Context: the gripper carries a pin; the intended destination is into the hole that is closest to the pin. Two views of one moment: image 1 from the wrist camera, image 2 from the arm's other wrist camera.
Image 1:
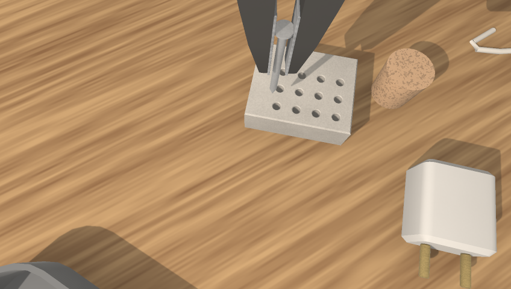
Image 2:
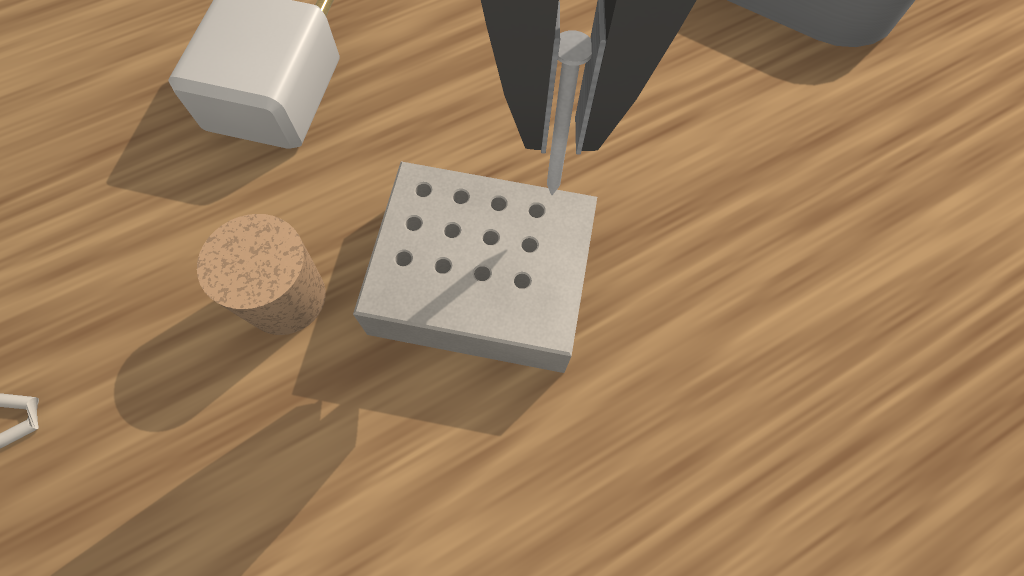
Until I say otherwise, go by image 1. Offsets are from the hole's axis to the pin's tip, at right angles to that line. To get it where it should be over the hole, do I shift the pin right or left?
right

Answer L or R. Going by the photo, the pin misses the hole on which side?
L

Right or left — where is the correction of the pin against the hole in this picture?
Right

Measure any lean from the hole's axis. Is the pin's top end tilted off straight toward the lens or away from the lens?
Toward the lens, 2 degrees.

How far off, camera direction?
1.0 mm too far from the camera.
